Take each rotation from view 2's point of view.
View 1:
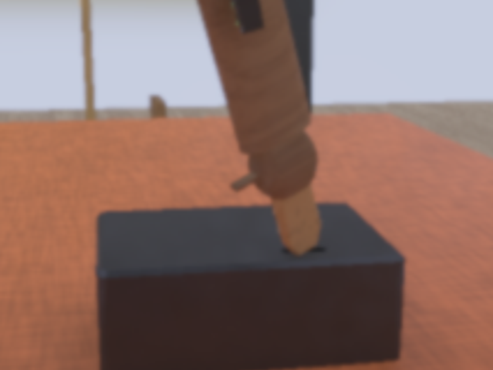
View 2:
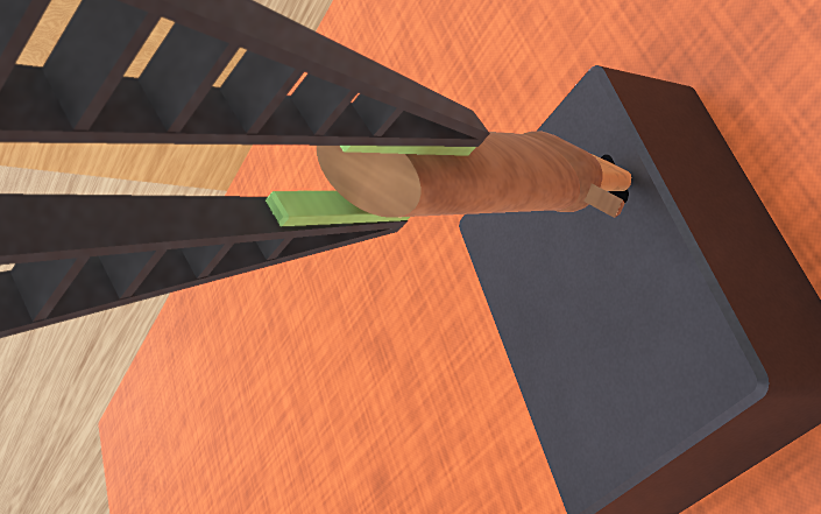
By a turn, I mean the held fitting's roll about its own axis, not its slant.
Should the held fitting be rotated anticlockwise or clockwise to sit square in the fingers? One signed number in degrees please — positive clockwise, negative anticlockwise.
24

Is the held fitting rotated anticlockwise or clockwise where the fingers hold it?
anticlockwise
